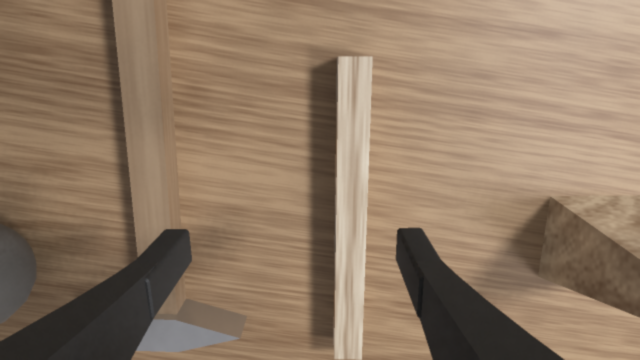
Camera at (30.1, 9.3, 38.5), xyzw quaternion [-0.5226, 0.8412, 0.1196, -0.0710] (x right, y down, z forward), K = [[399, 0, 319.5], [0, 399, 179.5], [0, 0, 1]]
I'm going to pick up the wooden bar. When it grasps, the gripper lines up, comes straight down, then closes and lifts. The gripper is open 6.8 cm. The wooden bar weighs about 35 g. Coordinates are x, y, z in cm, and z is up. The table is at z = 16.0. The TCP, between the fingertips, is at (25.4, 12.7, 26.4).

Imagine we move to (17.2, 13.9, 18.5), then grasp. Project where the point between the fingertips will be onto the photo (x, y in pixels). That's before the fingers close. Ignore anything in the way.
(350, 310)

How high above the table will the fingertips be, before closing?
2.5 cm

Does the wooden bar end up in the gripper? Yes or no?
No

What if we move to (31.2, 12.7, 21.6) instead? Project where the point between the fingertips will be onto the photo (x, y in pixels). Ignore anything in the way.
(236, 78)

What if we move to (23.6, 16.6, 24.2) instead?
(233, 296)

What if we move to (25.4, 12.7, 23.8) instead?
(297, 217)

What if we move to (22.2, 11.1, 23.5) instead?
(367, 262)

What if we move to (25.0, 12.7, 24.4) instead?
(301, 230)

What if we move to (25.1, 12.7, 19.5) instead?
(305, 190)

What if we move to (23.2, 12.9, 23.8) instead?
(320, 263)

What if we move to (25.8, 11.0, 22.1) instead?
(331, 178)
